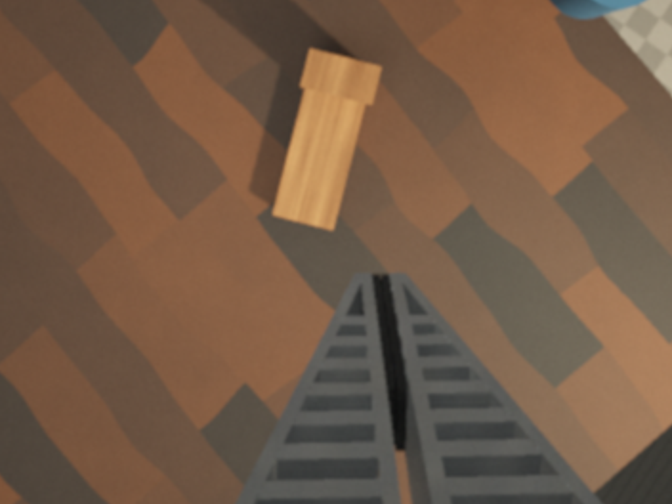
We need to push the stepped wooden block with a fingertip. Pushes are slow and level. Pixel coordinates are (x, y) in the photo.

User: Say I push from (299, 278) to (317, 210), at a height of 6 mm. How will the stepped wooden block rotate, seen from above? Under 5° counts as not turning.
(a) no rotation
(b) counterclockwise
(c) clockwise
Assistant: a
